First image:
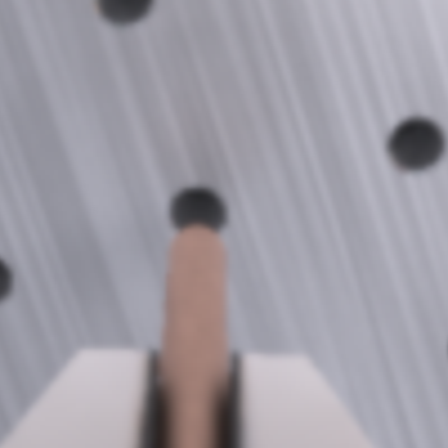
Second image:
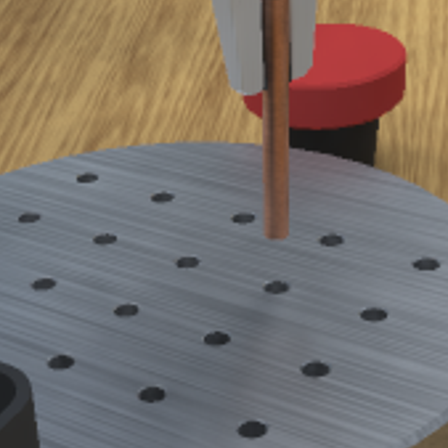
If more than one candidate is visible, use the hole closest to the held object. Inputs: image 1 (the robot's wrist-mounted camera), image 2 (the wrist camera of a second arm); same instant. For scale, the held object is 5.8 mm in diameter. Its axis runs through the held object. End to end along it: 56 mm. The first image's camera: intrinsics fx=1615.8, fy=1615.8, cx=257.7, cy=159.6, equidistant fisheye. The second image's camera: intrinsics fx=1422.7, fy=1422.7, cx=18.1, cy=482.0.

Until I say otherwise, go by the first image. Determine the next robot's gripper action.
It's lined up and straight, so slide it straight in.

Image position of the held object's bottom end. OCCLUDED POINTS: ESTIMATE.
(197, 253)

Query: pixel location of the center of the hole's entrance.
(197, 214)

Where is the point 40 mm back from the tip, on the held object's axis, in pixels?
(192, 413)

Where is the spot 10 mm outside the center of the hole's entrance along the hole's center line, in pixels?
(196, 242)

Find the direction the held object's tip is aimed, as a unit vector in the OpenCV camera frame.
[-0.03, -0.26, 0.97]

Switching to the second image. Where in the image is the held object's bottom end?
(276, 234)

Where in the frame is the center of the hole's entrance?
(276, 286)

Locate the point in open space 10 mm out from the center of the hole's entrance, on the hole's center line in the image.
(276, 249)

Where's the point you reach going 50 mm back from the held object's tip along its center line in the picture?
(275, 21)

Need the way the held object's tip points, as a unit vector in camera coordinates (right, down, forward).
[0.12, 0.78, 0.61]

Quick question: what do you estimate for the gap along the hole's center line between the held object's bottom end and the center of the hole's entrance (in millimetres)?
14 mm

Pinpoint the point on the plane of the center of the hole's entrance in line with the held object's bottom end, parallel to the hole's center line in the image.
(277, 286)

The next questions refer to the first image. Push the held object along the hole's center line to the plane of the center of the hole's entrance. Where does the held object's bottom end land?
(198, 214)
